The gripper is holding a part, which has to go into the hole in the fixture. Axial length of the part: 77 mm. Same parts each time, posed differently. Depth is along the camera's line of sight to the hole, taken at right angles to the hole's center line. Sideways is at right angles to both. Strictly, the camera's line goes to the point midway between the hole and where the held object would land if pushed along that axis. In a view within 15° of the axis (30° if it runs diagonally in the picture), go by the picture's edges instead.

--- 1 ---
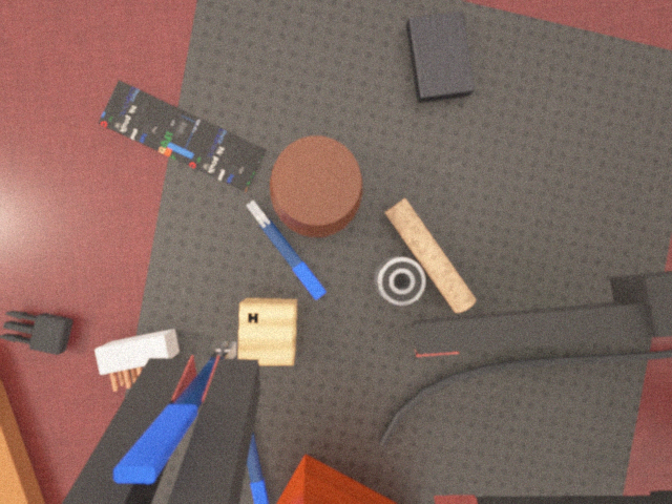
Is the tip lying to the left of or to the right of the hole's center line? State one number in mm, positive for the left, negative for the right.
0.1

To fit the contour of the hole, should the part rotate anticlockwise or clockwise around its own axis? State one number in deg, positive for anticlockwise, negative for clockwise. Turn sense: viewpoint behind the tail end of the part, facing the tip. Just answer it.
0

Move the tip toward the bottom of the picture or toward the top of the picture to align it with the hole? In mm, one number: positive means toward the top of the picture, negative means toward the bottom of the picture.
1.2

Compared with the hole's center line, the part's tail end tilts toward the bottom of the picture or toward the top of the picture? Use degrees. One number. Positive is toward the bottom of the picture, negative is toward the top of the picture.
4

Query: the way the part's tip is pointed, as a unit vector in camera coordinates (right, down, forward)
[-0.03, -0.09, 1.00]

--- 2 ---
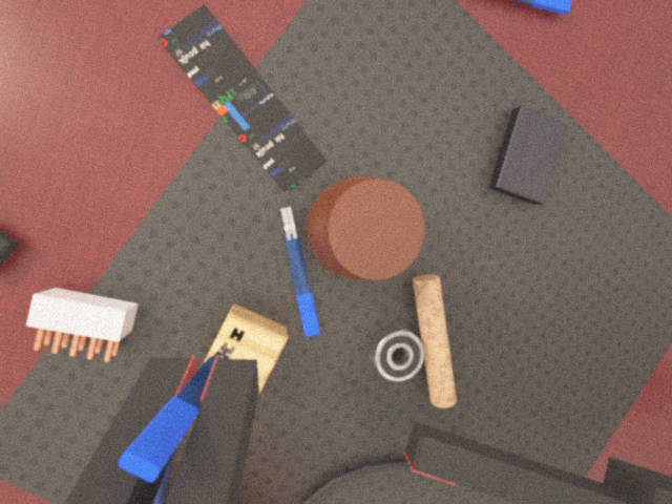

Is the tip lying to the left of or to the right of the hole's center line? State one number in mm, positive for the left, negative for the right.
2.3

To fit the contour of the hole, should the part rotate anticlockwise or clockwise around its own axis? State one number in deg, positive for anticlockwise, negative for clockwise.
3

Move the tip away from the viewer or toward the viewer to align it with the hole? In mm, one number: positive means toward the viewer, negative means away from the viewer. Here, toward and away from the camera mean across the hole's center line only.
-2.1

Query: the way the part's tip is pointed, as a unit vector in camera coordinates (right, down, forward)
[-0.06, -0.05, 1.00]

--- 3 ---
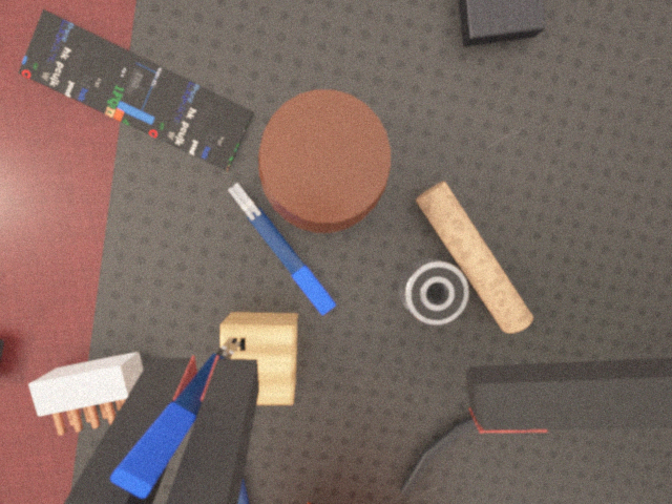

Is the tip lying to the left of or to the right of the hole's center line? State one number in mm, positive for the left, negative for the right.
2.1

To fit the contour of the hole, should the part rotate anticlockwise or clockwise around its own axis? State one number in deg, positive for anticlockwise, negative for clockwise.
31

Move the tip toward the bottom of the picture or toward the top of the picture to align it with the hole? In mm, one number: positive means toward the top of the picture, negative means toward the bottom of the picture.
-1.1

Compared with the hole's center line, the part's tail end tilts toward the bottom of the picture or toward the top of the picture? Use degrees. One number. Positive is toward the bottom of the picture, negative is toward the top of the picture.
2

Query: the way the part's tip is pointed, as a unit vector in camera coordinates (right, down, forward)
[-0.01, -0.13, 0.99]

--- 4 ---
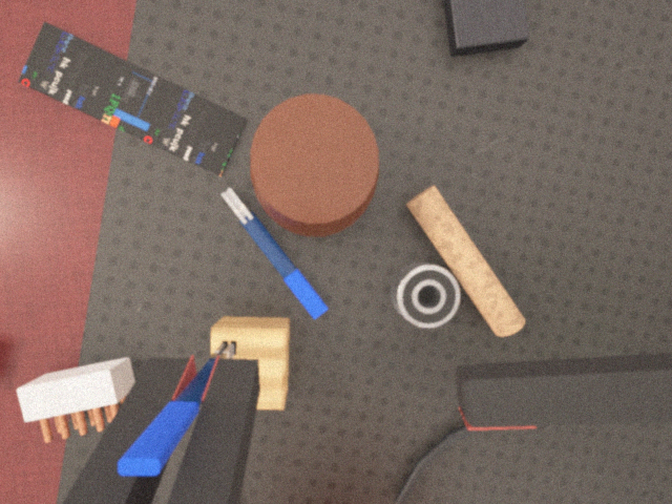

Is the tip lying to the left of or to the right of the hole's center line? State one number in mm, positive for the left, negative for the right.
0.0

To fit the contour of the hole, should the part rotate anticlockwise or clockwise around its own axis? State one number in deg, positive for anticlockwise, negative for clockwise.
0

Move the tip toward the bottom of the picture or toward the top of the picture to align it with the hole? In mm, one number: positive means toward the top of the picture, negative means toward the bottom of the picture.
0.0

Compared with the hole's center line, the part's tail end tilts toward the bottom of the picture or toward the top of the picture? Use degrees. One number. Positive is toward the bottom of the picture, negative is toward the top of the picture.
0

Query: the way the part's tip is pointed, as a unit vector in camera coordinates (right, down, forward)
[-0.06, -0.05, 1.00]

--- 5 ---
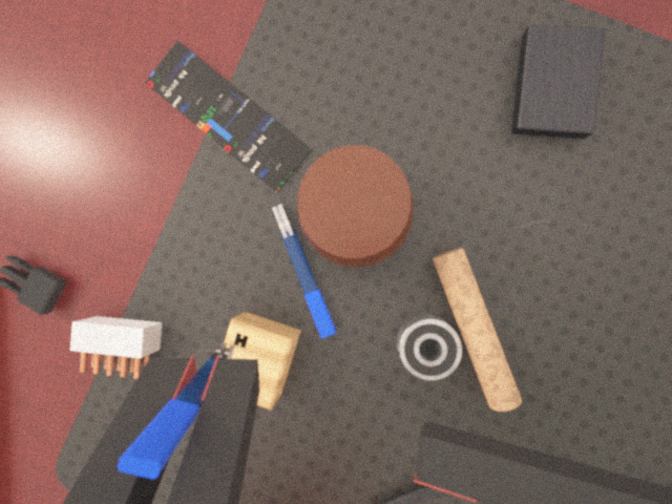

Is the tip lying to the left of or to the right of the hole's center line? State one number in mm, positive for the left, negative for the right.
-2.6

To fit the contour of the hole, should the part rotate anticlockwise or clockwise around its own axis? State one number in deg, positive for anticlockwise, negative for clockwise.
-1

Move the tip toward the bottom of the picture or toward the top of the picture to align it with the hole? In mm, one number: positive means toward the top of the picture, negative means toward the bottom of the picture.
-1.8

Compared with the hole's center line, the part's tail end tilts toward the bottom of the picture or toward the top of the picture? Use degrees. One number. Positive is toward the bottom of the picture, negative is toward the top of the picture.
3

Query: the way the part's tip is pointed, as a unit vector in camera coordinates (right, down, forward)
[-0.06, -0.05, 1.00]

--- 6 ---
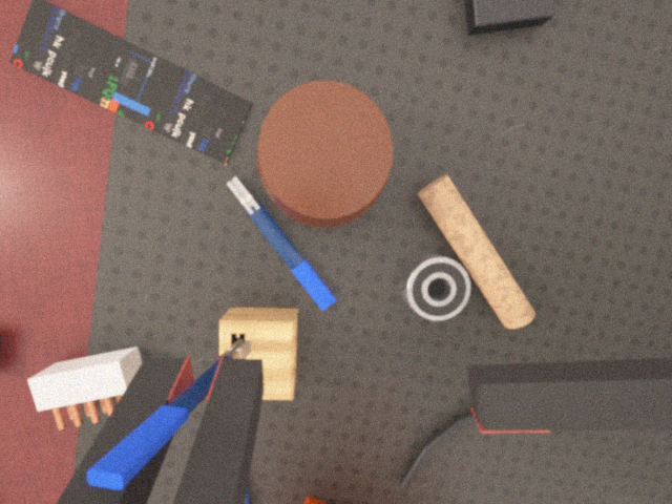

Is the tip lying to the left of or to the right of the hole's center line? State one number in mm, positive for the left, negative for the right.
-3.8

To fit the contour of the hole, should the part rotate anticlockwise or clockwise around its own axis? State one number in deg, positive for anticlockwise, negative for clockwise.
0

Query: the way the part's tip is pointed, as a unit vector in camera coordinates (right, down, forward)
[0.14, -0.12, 0.98]
